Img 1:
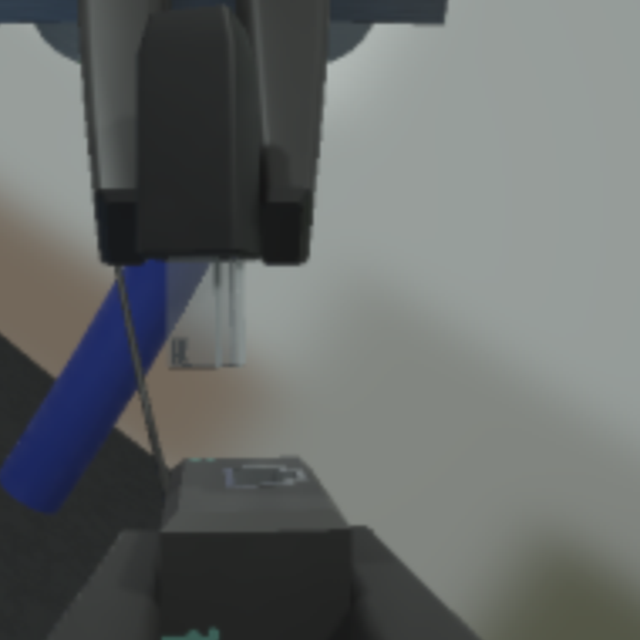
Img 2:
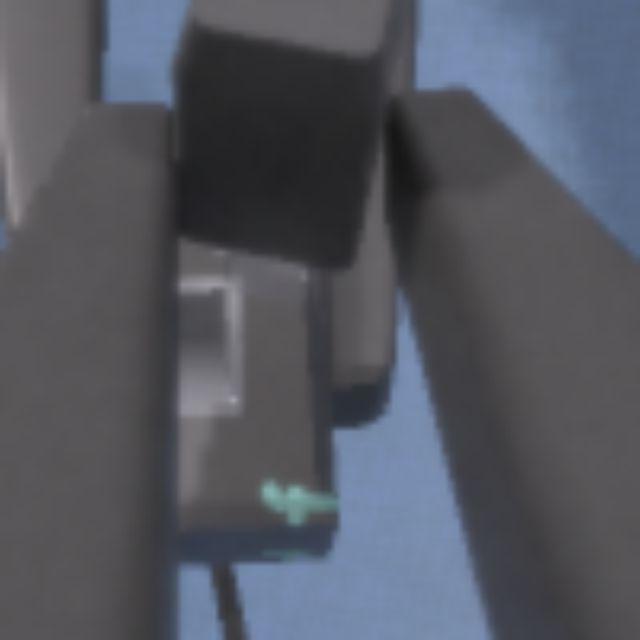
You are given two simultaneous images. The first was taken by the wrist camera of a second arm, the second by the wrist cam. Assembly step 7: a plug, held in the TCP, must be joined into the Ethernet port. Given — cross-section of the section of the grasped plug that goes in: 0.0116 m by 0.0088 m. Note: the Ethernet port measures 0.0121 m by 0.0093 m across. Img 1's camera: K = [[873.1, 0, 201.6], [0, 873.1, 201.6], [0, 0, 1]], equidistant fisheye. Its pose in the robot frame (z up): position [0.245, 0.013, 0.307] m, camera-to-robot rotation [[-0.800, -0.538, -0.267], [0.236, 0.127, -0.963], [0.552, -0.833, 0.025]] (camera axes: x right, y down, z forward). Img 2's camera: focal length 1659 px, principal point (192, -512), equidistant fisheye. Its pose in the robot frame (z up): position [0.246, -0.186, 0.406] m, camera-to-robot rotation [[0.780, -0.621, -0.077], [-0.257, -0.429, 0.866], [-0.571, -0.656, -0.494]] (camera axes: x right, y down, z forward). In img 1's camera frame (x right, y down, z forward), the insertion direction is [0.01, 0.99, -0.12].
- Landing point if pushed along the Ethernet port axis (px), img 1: (203, 482)
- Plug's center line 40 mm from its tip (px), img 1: (199, 84)
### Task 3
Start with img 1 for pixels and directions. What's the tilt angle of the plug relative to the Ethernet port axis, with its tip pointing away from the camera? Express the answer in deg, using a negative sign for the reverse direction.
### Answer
-1
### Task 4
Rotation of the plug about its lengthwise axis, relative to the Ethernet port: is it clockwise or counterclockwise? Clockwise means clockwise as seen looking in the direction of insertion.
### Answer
Clockwise
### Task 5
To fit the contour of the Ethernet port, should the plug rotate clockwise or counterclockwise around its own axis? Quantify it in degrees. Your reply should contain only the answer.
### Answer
Counterclockwise, 15°
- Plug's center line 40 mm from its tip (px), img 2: (297, 26)
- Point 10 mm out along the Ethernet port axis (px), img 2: (191, 312)
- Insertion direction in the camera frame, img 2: [0.01, 0.75, 0.66]
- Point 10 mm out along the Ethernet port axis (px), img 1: (257, 408)
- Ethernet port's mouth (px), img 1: (257, 476)
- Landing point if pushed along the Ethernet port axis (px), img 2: (272, 303)
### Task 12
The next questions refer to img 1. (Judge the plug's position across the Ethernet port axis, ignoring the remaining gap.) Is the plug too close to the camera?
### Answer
Yes.
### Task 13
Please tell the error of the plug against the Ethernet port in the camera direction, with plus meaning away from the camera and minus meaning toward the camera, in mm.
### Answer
-4.5 mm
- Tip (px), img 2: (276, 240)
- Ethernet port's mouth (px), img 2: (192, 347)
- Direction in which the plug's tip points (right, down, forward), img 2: [0.01, 0.74, 0.67]
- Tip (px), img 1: (202, 366)
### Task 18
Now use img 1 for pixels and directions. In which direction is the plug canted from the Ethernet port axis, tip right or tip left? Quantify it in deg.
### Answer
0°
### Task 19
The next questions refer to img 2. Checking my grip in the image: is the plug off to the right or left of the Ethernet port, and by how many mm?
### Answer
Right, 7.5 mm
